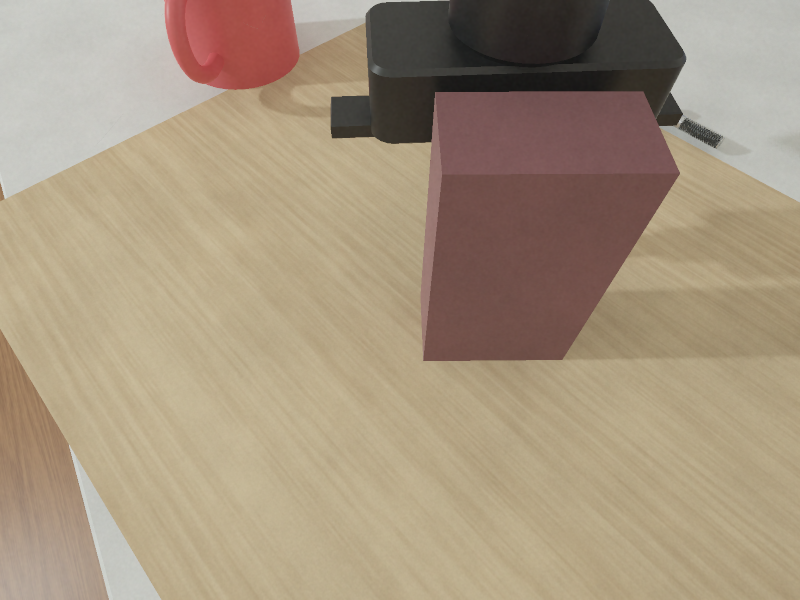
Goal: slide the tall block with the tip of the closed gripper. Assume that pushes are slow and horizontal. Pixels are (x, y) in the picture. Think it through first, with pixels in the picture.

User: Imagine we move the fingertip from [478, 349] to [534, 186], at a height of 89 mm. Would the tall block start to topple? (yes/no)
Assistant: Center of mass: [511, 252]
The push is 89 mm up, and the edge of the base is 20 mm past the center of mass.
Tipping takes table friction over about 0.2, and most tables have more.
Answer: yes
